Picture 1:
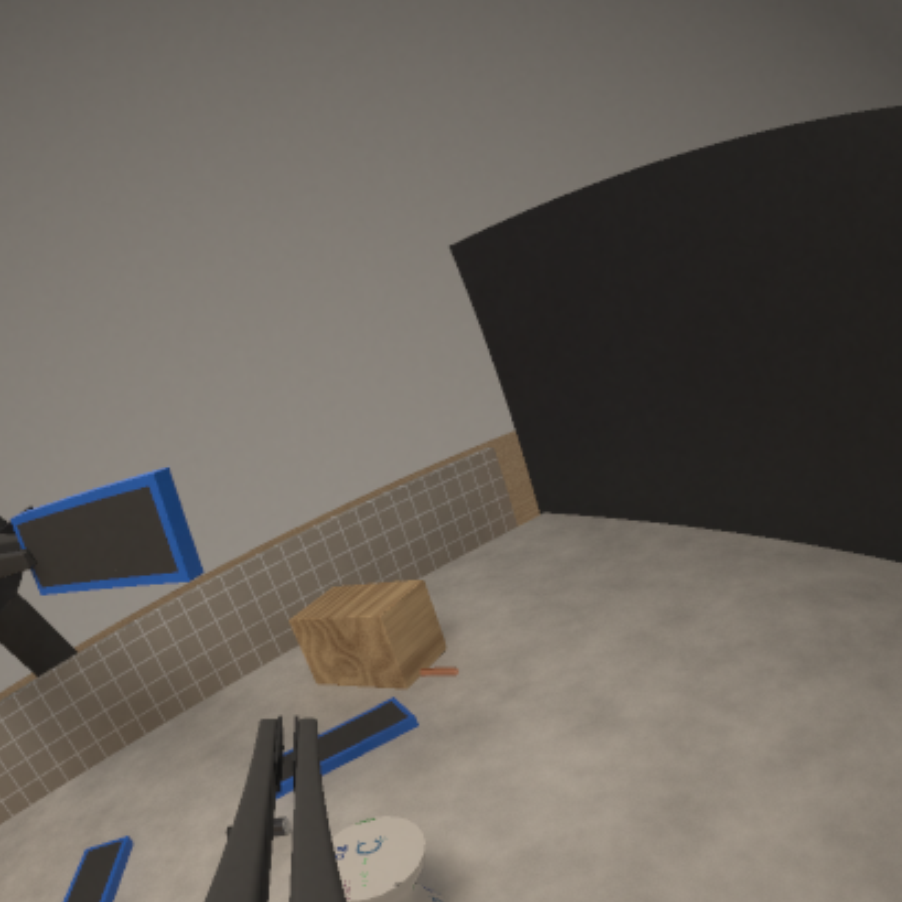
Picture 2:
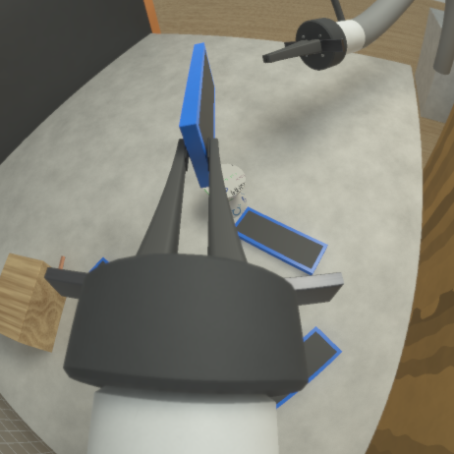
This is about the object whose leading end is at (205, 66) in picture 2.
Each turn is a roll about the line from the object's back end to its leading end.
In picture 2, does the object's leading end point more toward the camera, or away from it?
Away

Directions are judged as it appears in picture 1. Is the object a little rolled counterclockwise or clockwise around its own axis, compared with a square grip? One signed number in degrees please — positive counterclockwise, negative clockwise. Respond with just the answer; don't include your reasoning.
-11
